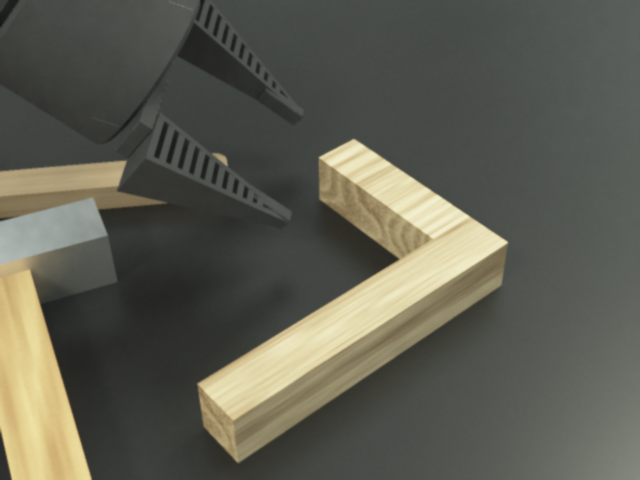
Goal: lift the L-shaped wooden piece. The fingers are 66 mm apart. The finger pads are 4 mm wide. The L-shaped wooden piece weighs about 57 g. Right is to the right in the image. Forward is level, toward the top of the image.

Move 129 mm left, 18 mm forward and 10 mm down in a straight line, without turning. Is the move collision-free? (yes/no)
no
